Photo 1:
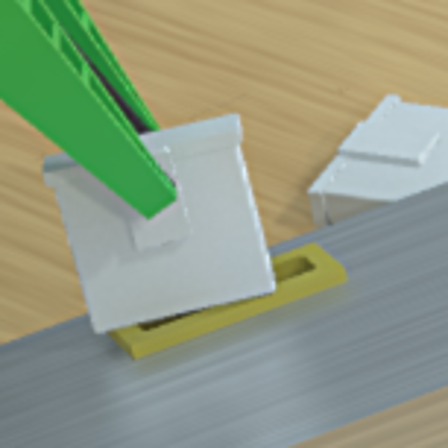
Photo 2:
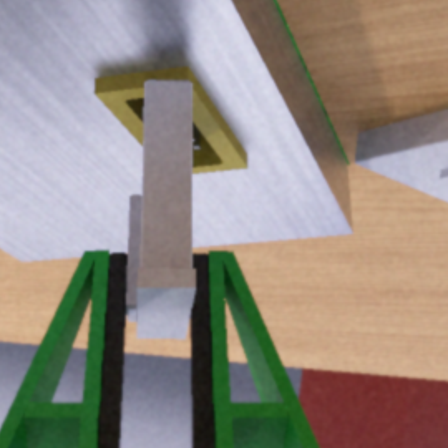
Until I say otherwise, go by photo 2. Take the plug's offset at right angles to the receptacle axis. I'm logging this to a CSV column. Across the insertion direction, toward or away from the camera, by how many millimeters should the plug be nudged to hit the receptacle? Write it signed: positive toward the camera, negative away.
-5.2
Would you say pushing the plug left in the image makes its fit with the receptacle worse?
Yes
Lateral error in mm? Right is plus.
-1.5 mm
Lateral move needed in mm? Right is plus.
1.5 mm
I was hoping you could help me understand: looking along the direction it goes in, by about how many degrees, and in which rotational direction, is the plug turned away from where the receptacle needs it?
18.9° clockwise
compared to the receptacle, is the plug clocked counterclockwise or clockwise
clockwise
